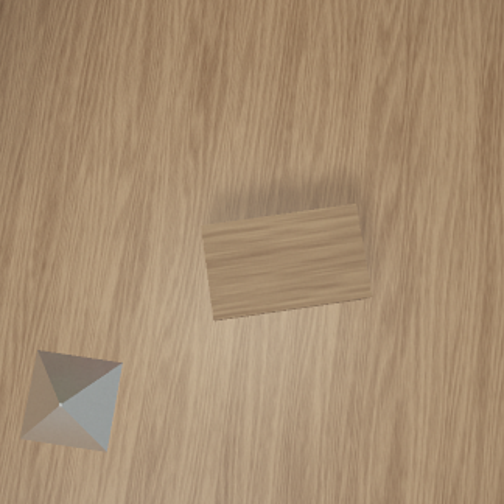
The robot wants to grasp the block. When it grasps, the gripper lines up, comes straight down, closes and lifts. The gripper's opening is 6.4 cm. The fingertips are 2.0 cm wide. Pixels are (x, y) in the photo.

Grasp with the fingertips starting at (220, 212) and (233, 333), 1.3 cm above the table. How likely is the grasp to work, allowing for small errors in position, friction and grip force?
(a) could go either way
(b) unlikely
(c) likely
c
